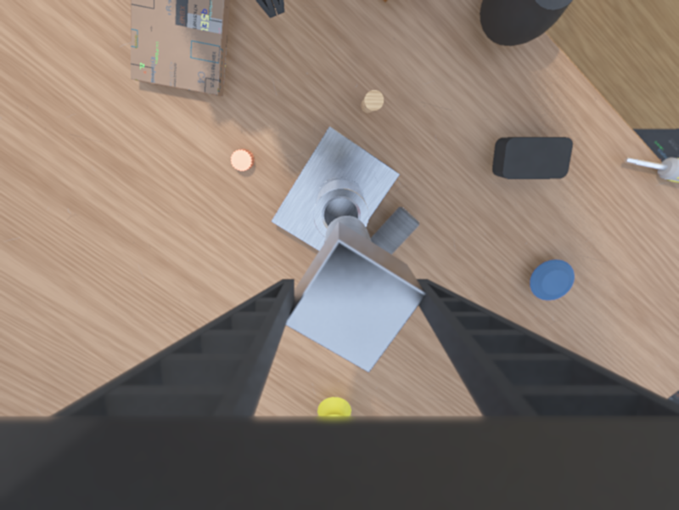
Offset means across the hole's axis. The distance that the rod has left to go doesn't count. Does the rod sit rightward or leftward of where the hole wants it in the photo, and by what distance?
Rightward, 2.8 mm
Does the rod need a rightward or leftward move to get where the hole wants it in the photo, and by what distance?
Leftward, 2.8 mm
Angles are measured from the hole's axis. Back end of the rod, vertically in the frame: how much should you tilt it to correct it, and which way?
4°, down
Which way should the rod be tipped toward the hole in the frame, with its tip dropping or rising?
rising
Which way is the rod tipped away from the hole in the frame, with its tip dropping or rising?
dropping
